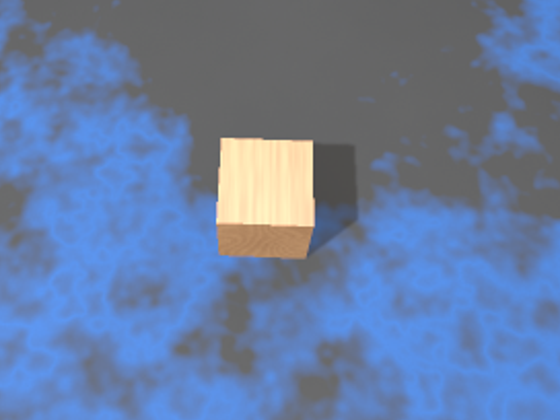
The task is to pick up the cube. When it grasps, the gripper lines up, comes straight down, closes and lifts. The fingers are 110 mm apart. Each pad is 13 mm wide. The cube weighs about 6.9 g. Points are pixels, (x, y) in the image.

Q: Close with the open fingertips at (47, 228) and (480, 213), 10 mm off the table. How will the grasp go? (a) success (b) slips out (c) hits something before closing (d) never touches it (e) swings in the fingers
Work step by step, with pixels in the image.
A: Way in: clear.
The fingers overlap it by 13 mm from their tips.
Width at the pads: 22 mm
Once gripped, the pads press on it head-on.
Weight: about 6.9 g
Center of mass: (264, 199), 6 mm horizontally from the middle of where it's gripped
The pads can hold that.
Answer: a
